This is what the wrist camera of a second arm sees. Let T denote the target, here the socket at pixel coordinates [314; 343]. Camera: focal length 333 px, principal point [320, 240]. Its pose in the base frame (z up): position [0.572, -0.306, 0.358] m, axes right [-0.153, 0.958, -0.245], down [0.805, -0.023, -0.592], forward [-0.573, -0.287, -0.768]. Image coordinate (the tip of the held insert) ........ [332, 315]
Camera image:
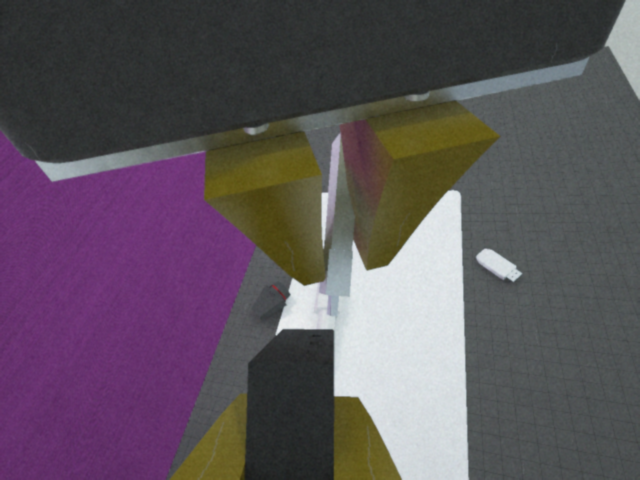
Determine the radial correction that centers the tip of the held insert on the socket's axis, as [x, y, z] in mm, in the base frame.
[0.7, -5.6, 1.3]

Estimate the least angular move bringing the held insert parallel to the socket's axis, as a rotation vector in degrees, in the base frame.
[2, 1, 4]

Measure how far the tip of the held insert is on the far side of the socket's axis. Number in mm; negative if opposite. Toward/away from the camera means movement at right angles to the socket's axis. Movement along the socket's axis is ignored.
-0.1

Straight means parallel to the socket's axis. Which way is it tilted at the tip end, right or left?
left

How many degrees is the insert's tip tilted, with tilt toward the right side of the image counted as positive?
-4°

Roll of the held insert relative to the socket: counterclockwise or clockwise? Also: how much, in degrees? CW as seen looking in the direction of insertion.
Unclear from this view: probably between 2 degrees counterclockwise and 35 degrees counterclockwise. I'd look again from closer, or from another side.
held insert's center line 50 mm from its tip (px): [343, 170]
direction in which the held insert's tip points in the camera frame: [-0.08, 0.99, -0.11]
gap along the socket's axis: 9.0 mm
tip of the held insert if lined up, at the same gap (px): [315, 315]
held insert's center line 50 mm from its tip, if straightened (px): [332, 169]
